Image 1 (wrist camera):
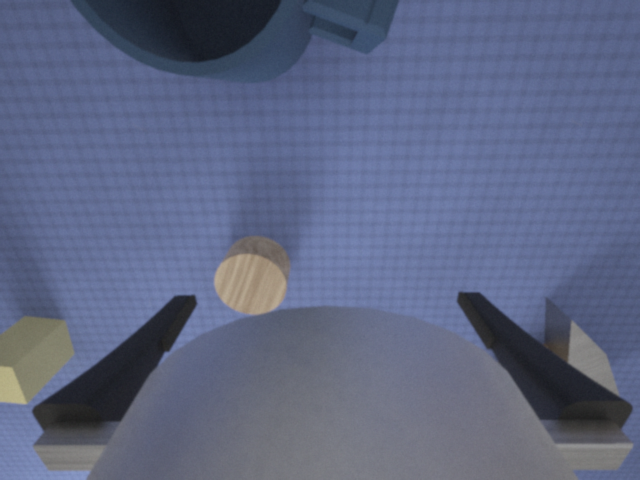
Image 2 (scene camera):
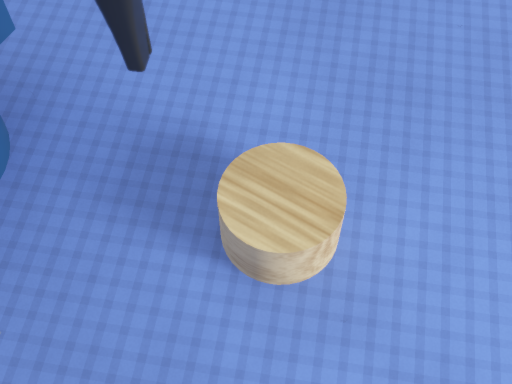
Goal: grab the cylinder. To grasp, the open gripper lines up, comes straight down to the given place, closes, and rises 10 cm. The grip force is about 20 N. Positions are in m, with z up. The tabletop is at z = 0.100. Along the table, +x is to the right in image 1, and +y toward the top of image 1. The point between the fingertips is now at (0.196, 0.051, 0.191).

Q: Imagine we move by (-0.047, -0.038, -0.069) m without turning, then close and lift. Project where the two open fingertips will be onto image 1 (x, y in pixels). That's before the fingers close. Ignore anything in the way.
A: (173, 282) and (327, 280)

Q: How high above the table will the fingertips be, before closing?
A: 0.021 m

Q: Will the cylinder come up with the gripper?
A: Yes
